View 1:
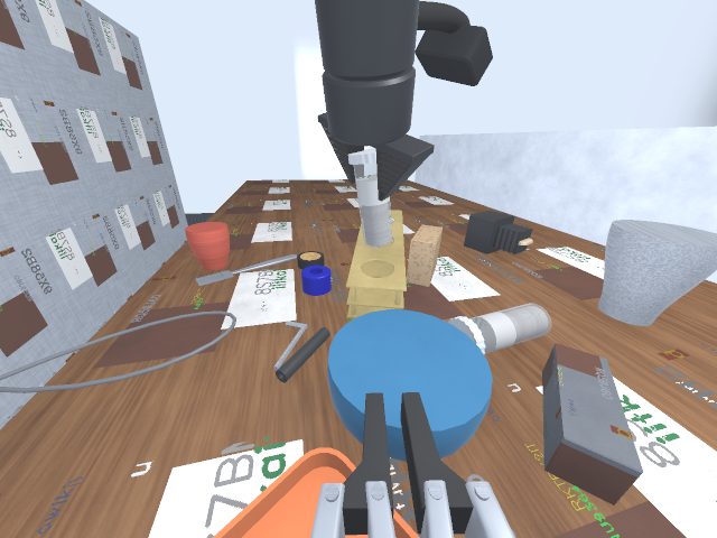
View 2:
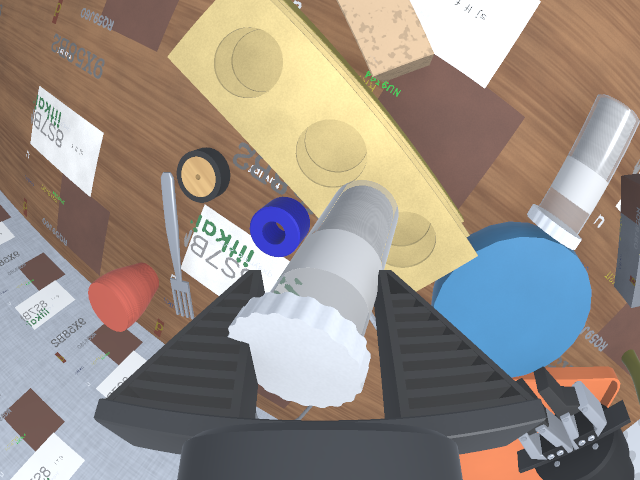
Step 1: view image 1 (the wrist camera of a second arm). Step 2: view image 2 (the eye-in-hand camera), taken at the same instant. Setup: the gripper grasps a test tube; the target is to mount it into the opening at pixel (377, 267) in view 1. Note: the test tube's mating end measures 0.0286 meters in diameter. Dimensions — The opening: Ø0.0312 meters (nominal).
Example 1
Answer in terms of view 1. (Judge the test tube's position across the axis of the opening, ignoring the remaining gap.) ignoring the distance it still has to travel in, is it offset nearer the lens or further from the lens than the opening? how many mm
further from the lens, 28.0 mm
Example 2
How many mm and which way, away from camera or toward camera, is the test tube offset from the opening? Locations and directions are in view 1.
28.0 mm away from the camera.
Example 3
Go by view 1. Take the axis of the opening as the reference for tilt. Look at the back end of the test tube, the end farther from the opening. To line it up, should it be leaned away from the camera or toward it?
Toward it
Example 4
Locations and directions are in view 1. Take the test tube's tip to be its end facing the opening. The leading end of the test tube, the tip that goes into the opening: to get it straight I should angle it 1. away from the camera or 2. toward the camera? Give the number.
1
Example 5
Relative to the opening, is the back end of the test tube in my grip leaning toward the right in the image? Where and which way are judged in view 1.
No
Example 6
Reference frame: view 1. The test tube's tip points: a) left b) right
b
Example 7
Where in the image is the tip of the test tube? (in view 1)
[378, 242]
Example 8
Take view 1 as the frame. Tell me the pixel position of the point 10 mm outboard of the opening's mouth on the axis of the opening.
[378, 258]
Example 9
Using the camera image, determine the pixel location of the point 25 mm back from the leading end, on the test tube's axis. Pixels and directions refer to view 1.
[375, 217]
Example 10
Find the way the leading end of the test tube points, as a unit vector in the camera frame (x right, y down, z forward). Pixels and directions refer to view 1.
[0.13, 0.86, 0.49]
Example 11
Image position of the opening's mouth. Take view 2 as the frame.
[403, 241]
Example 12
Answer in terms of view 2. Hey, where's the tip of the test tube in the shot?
[365, 210]
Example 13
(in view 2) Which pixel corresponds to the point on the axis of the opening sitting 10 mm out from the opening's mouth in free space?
[405, 252]
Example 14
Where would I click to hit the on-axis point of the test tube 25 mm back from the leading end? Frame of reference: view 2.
[351, 241]
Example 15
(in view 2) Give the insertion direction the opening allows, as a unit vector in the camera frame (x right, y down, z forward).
[0.15, -0.51, 0.85]
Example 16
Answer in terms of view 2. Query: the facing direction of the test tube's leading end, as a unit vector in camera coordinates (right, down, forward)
[0.31, -0.52, 0.80]
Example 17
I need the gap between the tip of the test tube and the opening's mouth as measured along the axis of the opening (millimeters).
11.6
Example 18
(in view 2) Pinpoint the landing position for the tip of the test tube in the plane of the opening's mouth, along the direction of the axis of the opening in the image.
[366, 199]
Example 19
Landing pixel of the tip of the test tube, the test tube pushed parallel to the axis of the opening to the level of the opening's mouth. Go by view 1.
[377, 252]
